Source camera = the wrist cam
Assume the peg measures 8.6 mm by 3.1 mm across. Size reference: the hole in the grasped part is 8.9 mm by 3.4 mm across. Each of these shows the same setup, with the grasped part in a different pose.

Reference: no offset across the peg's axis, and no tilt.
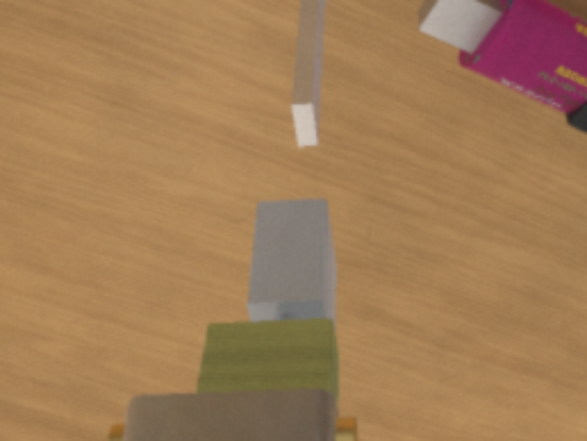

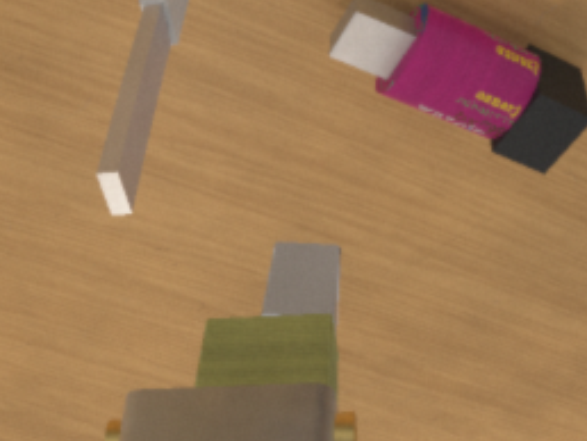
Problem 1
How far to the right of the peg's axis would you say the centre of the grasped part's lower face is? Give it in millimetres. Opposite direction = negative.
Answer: 30
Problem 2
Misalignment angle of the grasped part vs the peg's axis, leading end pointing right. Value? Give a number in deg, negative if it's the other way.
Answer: 4.7
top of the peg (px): (114,194)

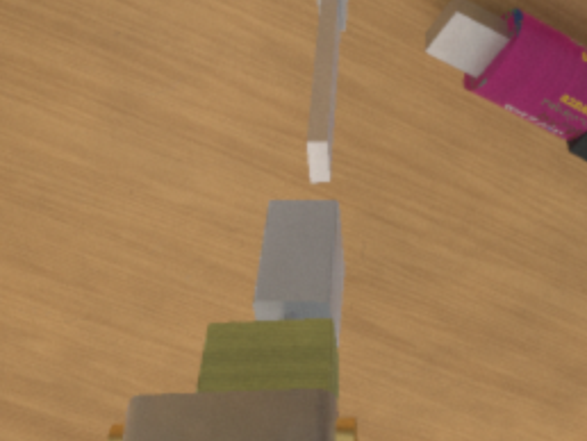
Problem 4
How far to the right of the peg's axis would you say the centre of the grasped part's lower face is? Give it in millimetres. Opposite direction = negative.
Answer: -1
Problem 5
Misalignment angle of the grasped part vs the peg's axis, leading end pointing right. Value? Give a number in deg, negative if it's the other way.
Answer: 1.5
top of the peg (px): (318,162)

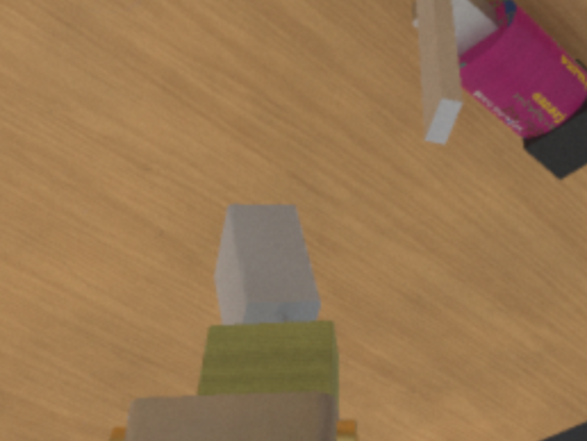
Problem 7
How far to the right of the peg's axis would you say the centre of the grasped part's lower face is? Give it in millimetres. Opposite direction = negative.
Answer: -27
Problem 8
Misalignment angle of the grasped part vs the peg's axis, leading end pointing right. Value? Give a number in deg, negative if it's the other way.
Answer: -13.0
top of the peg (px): (443,121)

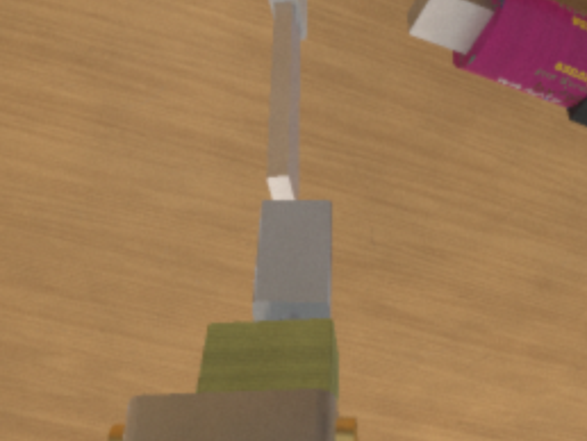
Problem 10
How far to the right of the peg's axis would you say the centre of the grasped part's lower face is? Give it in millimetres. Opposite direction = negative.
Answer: 2
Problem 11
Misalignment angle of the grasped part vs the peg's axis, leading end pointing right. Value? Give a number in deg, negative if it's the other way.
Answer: 2.2
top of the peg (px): (282,196)

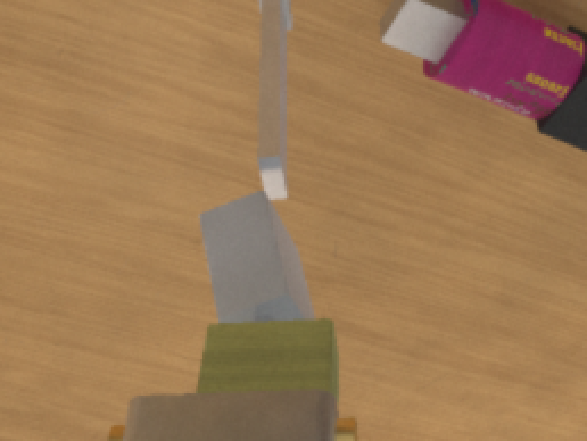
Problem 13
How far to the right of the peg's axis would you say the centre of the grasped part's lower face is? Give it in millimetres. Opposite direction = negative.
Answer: -3
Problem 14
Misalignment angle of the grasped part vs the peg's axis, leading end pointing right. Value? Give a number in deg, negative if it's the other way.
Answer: -10.3
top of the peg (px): (272,178)

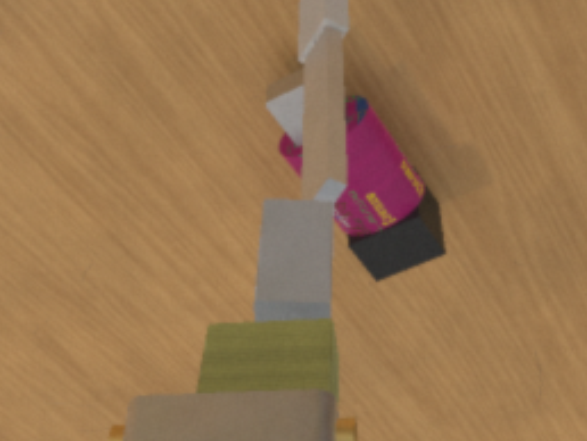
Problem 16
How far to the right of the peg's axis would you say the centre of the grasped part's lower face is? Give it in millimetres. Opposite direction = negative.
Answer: -4
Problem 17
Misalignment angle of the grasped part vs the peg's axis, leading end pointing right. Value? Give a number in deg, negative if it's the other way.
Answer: 1.7
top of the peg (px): (323,201)
